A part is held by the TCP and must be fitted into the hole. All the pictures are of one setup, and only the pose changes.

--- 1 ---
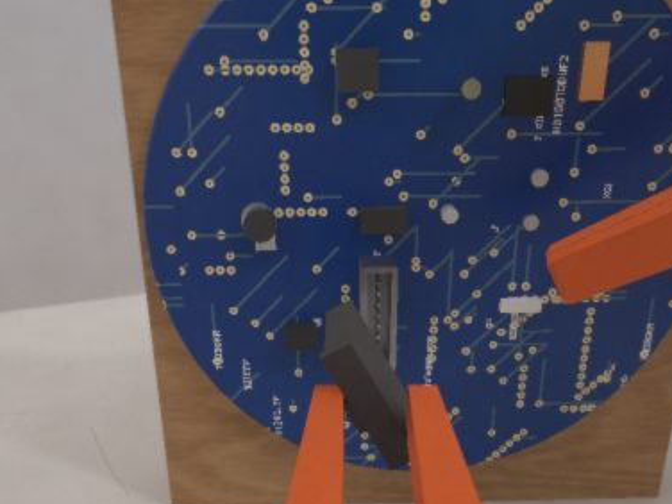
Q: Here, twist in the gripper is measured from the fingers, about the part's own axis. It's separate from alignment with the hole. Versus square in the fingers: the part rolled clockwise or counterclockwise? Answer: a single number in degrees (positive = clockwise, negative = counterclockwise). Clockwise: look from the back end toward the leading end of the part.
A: -29
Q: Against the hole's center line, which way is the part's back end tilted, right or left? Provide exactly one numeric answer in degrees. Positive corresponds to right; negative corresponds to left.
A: -3
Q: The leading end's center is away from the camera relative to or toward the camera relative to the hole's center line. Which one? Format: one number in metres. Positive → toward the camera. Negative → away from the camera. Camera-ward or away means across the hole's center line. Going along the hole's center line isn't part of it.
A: 0.006
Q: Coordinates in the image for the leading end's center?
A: (369, 355)

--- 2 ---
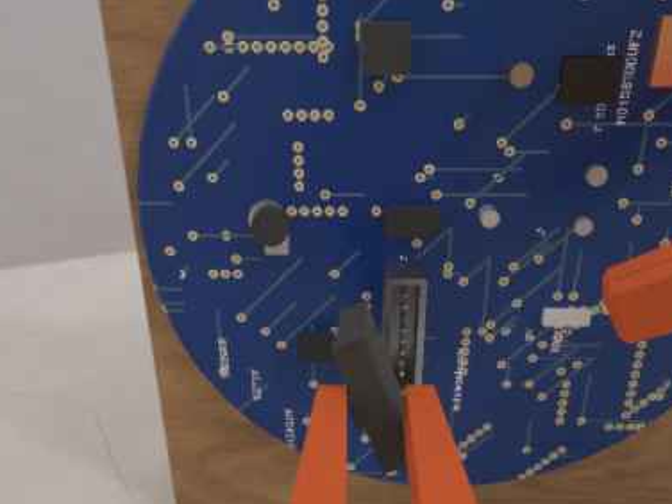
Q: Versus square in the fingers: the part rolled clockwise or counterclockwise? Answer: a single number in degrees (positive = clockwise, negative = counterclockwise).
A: -21
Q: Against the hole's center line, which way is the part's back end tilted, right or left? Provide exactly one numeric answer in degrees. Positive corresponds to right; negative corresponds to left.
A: -2
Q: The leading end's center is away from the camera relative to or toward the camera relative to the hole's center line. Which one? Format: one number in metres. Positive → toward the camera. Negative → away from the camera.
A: 0.001
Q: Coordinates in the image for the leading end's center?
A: (375, 360)

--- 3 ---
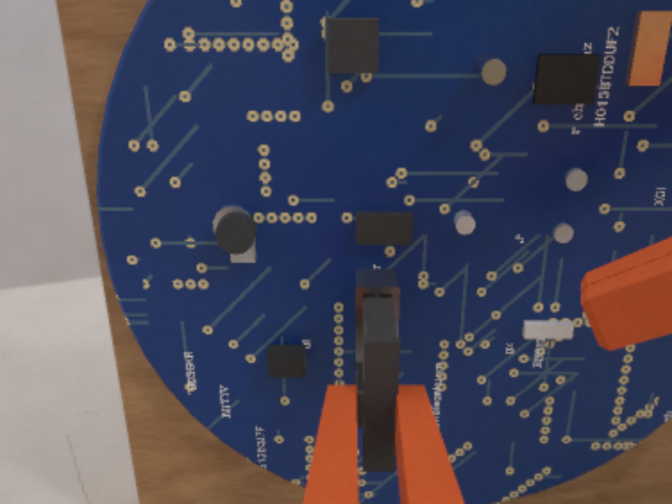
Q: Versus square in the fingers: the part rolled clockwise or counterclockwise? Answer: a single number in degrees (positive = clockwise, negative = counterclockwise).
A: 0
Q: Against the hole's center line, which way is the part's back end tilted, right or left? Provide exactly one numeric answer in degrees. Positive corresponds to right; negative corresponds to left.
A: 0
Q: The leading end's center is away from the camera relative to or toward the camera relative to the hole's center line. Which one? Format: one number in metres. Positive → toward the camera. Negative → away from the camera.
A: 0.000
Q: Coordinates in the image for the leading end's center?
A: (376, 355)

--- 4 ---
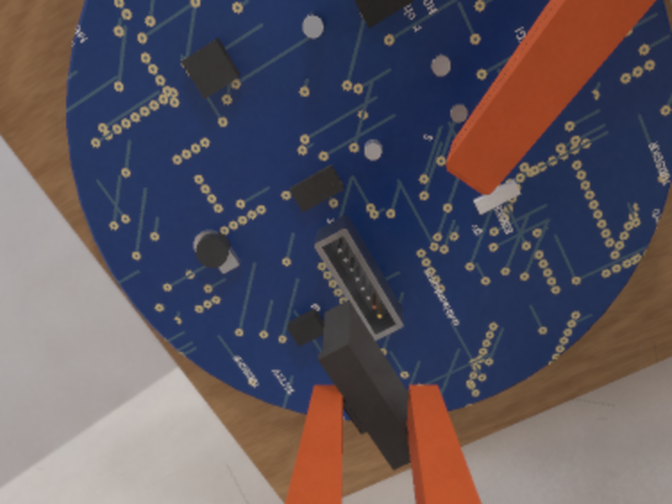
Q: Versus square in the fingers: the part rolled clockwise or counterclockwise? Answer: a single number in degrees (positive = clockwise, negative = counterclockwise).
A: -30
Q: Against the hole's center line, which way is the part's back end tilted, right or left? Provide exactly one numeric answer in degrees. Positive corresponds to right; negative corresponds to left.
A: 2
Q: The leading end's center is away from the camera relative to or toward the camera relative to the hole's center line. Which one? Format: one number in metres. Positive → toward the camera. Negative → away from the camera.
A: -0.001
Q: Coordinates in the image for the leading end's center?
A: (369, 355)

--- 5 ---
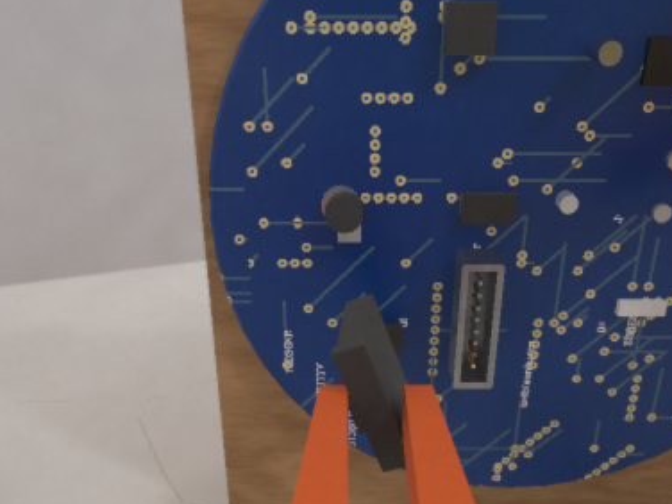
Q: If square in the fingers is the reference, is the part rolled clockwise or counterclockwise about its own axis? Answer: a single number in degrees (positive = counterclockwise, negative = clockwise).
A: 21
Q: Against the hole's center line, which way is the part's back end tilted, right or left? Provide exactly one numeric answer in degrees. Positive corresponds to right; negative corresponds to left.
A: -6
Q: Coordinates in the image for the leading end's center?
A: (380, 351)

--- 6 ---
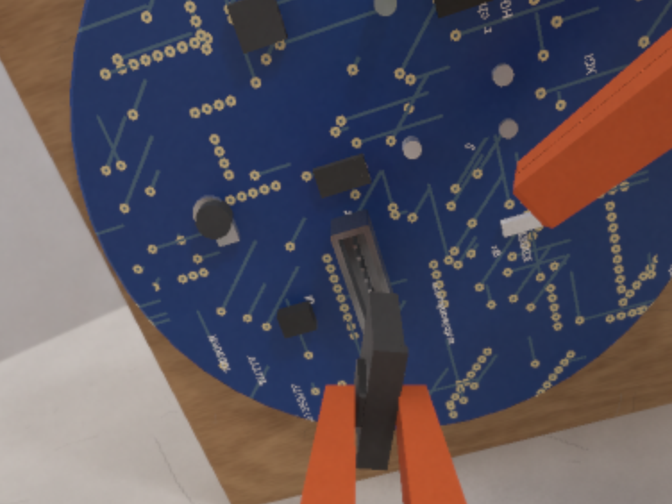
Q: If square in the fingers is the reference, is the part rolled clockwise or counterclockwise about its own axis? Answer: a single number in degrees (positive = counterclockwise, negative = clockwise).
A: -6
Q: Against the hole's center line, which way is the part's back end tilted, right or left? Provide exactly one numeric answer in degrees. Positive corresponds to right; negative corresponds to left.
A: 0
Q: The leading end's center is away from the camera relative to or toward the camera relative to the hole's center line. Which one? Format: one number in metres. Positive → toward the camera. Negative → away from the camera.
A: -0.003
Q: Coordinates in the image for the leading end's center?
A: (375, 346)

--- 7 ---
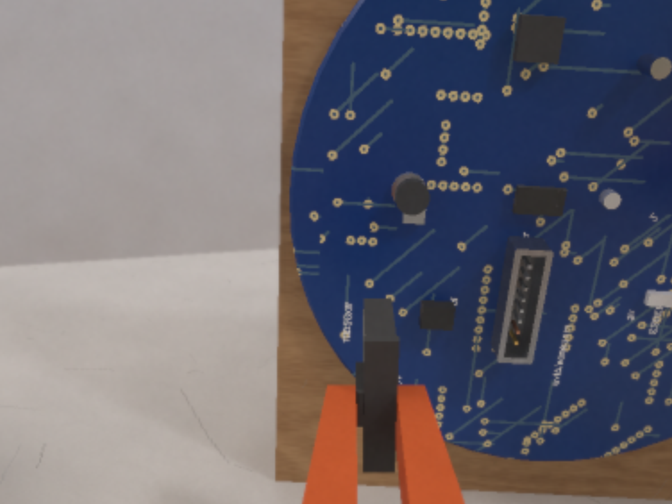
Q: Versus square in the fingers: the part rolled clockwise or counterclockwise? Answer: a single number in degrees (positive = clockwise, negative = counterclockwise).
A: 0
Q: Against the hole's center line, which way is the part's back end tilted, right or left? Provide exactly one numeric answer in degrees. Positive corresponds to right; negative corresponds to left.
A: 0
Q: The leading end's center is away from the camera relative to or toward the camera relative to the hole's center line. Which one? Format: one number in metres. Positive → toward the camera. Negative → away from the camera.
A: 0.011
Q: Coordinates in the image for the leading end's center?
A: (376, 356)

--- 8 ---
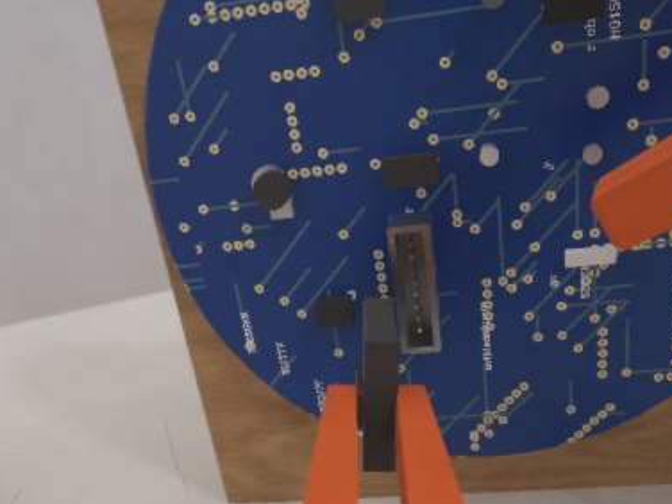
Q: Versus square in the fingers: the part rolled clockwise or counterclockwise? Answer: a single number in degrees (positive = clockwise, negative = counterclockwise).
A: 0
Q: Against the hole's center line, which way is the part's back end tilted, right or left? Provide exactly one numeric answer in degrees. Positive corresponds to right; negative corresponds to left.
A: 7
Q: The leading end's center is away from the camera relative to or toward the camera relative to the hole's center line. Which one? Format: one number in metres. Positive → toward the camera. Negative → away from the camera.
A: -0.009
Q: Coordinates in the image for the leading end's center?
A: (376, 355)
